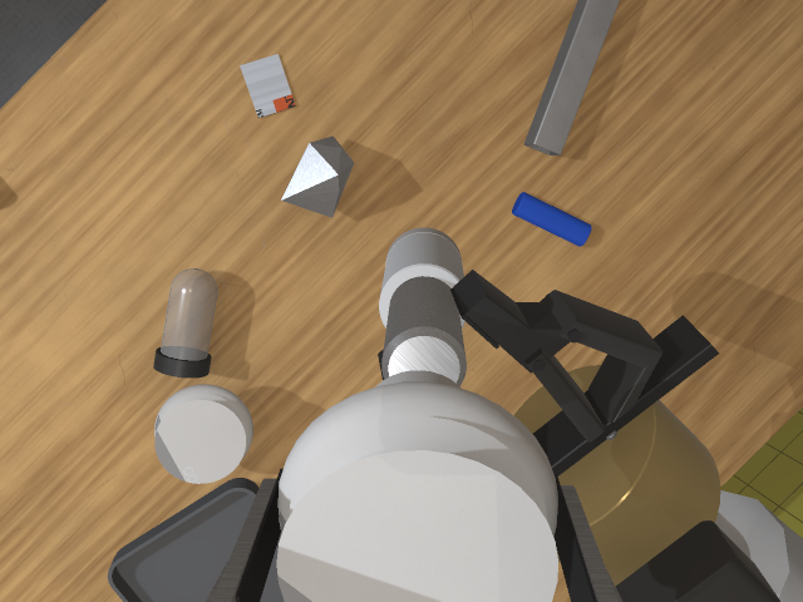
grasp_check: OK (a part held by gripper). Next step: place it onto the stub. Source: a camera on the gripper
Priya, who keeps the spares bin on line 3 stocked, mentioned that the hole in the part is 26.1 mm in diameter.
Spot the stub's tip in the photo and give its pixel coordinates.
(424, 369)

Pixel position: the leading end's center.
(418, 421)

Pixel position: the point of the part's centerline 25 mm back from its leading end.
(417, 476)

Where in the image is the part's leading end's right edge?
(475, 422)

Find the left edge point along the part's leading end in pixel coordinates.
(361, 421)

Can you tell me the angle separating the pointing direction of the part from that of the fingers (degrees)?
1

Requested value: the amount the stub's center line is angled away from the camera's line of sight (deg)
25

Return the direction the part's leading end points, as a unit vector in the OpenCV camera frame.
[0.02, -0.34, 0.94]

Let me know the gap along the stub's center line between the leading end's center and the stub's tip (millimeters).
21

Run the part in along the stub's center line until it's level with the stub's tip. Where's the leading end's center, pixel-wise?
(418, 384)

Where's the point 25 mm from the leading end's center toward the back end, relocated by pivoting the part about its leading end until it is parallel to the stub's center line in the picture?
(417, 476)

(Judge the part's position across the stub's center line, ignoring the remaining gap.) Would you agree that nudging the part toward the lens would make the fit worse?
No

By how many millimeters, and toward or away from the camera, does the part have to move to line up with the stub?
5 mm toward the camera.

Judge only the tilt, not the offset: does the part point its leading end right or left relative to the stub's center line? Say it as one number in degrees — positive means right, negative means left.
0
